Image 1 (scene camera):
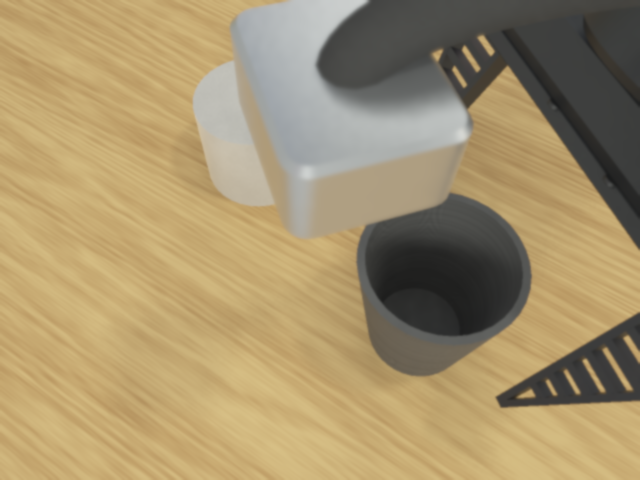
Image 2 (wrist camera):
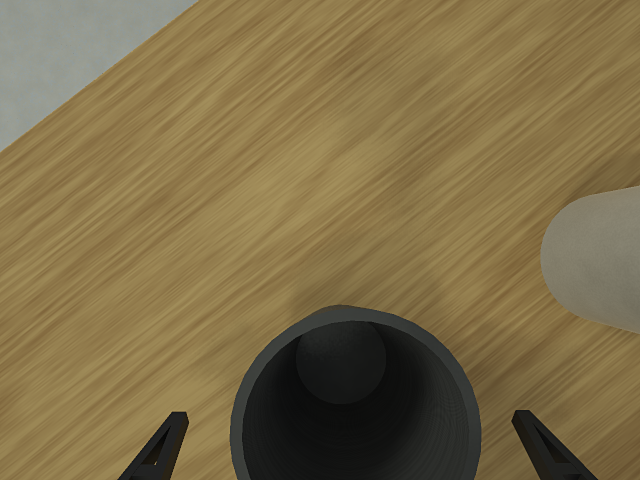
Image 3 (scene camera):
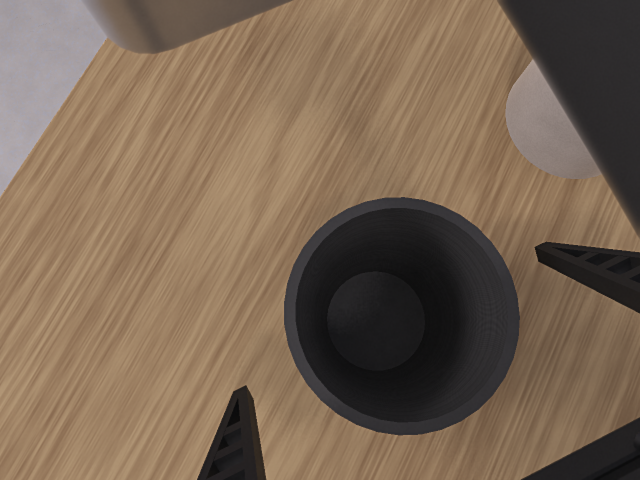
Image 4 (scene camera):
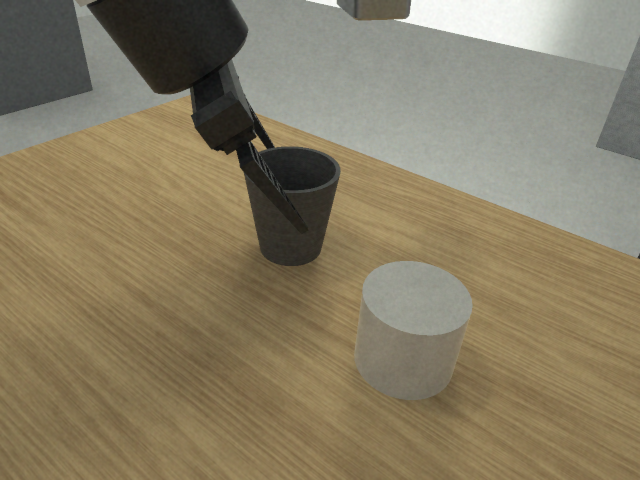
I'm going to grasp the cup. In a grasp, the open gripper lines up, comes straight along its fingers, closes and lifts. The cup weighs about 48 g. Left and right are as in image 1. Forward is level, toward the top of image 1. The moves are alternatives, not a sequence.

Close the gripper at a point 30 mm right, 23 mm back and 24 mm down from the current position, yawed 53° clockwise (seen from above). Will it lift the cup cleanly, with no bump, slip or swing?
No.

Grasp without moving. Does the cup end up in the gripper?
Yes.

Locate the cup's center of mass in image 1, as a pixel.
[427, 301]

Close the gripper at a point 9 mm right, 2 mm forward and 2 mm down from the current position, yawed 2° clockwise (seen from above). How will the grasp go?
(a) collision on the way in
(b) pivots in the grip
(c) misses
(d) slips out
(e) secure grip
e

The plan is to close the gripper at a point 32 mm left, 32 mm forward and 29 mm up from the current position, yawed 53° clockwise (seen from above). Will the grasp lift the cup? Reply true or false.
false

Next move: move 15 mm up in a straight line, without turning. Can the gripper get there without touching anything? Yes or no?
Yes
